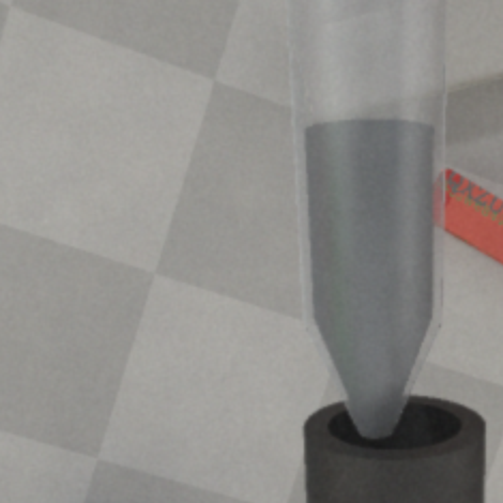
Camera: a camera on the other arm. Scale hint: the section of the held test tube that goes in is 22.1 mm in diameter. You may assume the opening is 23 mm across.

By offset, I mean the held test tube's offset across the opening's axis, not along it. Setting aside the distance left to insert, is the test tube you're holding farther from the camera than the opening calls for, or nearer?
Nearer
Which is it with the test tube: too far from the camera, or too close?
Too close to the camera, 4.1 mm.
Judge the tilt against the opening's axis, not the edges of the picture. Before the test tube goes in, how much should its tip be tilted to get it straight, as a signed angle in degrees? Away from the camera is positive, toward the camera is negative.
-7°
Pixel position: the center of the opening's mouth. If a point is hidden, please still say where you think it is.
(394, 424)
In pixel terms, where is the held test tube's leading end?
(375, 430)
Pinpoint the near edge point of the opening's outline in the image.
(395, 449)
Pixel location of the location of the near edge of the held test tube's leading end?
(375, 438)
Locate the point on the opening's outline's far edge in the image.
(393, 401)
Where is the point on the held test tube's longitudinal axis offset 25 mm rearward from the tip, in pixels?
(372, 288)
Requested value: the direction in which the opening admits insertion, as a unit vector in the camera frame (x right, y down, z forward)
[0.01, 0.96, 0.30]
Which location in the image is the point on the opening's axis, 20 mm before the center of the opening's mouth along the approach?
(393, 310)
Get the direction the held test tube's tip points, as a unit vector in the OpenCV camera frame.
[0.01, 0.92, 0.40]
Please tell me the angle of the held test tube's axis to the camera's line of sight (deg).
62°
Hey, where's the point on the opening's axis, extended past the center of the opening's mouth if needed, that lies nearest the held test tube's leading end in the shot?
(394, 421)
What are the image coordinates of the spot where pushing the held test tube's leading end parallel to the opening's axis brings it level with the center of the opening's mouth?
(375, 433)
